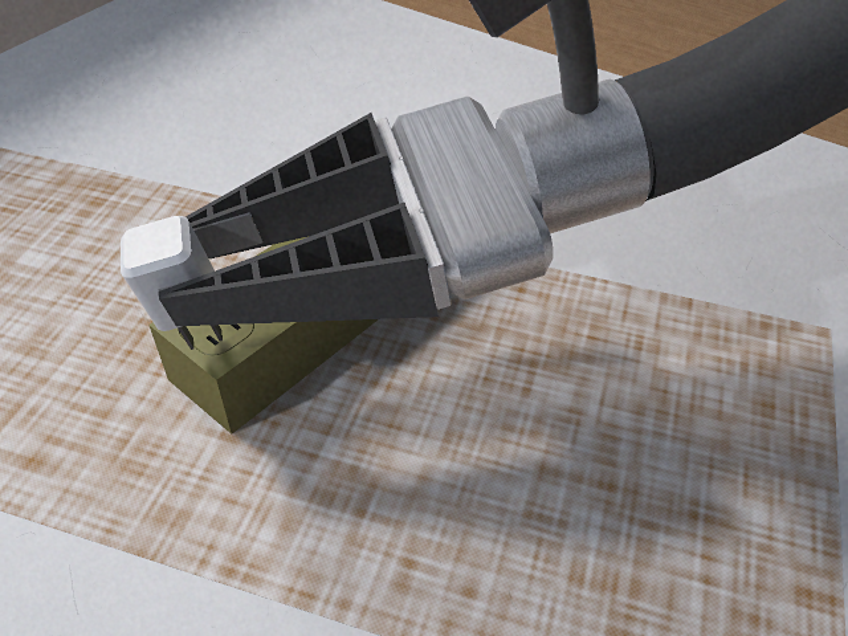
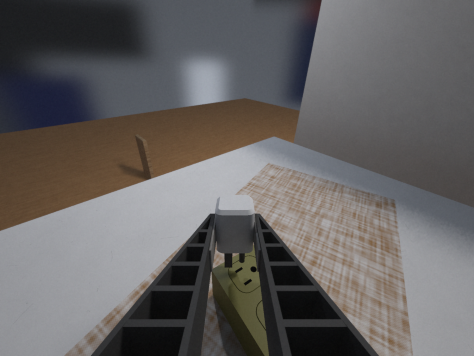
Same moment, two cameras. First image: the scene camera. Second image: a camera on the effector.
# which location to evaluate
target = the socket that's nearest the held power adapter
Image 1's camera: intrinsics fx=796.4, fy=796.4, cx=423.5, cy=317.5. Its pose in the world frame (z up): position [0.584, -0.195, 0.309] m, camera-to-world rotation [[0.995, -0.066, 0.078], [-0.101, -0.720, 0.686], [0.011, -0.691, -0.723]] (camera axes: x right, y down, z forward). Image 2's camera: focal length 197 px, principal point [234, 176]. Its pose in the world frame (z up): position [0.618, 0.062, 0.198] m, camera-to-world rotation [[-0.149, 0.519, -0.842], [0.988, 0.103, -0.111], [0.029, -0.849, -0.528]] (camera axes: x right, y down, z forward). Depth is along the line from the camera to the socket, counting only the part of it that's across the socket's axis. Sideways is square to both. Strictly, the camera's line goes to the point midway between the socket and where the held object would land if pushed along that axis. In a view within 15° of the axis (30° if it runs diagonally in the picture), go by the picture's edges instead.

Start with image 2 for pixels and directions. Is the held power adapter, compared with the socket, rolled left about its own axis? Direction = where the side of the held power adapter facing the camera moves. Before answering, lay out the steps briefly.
Across its lower end, its midline runs from [225, 261] to [244, 261]
Matched to the socket, that would run from [226, 265] to [242, 257]
So it's rolled about 34° left
Answer: Yes

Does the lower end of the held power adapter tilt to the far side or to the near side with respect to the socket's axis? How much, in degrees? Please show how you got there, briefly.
If it were straight, the held power adapter would be seen about 35° from end-on
It's seen about 45° from end-on
Its upper end leans 45 - 35 = 10° to the far side, so its lower end points to the near side
Answer: Near side, 10°

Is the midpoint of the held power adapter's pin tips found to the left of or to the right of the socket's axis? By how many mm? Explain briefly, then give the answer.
Lower end at [234, 261], socket at [248, 272]
Gap along the axis ≈ 10.1 mm
Pushed straight in, it lands at [234, 268]
Its miss has a component of 14.0 px left
Scale that way ≈ 1.16 px/mm
Offset = 14.0 / 1.16 = 12.1 mm
Answer: Left, 12.1 mm

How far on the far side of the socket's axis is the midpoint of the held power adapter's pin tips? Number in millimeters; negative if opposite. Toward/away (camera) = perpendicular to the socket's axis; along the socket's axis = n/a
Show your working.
Image 2: lower end at [234, 261], socket at [248, 272]
Image 1: lower end at [205, 331], socket at [216, 327]
Let g be the gap along the axis, d the offset away from image 2's camera, and s the offset to the right in image 2
s ≈ -12.0 mm
In image 2 it looks 6.9 mm out along the axis: 0.54 g + 0.84 d + 0.05 s = 6.9
In image 1 it looks -4.8 mm across the axis (right is positive): -0.98 d + 0.2 s = -4.8
Solving: g = 10.1 mm, d = 2.4 mm
Answer: +2.4
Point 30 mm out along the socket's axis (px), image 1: [204, 279]
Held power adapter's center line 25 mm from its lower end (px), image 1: [184, 294]
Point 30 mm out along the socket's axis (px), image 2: [250, 249]
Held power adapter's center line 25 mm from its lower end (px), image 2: [234, 236]
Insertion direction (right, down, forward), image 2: [-0.03, 0.85, 0.53]
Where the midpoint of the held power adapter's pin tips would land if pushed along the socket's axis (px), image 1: [210, 347]

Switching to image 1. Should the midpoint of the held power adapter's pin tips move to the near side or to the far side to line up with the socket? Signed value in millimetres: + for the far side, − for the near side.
+11.2

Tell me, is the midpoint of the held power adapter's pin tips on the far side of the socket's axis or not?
No

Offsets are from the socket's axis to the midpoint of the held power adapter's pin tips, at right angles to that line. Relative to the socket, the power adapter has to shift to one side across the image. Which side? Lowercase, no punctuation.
right

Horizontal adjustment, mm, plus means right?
4.9 mm
